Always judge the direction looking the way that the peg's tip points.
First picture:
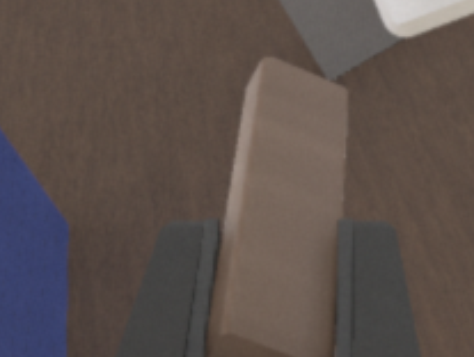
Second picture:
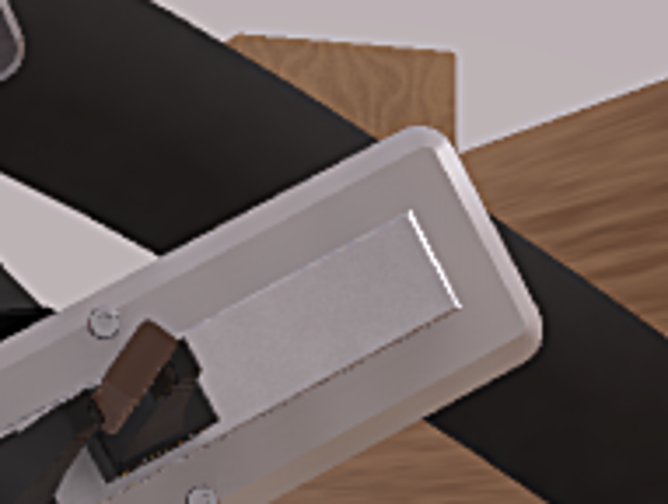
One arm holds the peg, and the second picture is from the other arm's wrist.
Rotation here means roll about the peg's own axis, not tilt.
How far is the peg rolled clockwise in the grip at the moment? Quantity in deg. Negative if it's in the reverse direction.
26
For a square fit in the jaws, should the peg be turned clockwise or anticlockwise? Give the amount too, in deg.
26° anticlockwise
